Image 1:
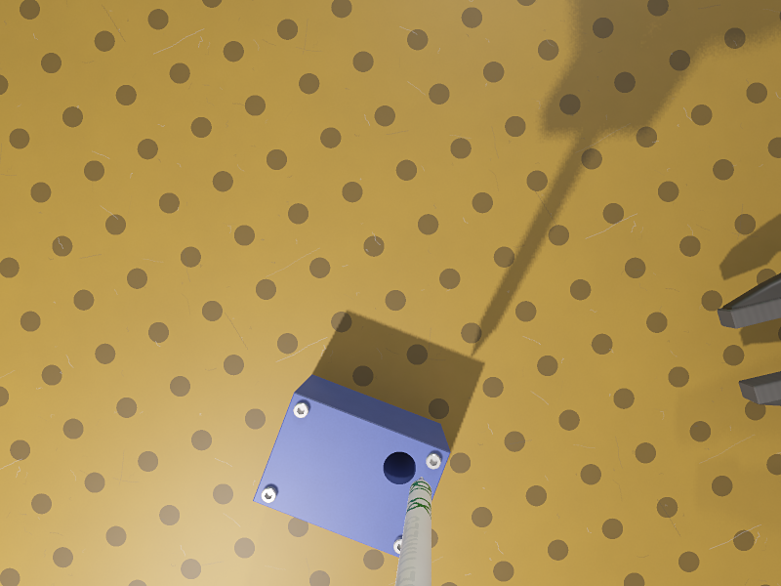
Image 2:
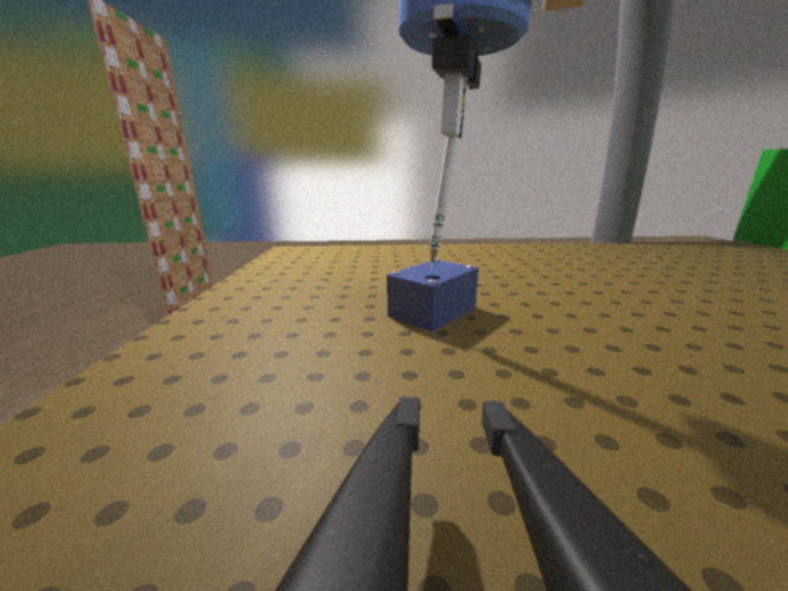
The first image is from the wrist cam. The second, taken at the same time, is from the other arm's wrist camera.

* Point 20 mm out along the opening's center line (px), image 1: (400, 491)
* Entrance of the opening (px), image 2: (432, 277)
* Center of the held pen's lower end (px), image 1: (421, 477)
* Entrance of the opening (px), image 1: (399, 468)

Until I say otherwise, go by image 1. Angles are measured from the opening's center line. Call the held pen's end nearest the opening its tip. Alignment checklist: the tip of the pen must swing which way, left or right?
left

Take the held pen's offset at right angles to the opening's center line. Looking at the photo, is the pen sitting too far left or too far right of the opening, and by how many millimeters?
Too far right, 8 mm
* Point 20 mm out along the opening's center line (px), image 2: (433, 252)

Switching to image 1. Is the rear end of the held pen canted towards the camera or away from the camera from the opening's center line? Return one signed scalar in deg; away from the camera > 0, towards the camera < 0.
-7

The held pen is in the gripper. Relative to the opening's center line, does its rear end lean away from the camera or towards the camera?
Towards
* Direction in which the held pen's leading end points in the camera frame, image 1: [0.10, 0.11, 0.99]
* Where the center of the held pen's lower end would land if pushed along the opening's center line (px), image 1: (420, 466)
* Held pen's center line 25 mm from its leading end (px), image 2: (436, 234)
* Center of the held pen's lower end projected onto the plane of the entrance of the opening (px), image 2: (430, 280)
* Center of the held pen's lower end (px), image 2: (431, 267)

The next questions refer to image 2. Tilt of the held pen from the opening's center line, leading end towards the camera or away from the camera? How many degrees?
3° towards
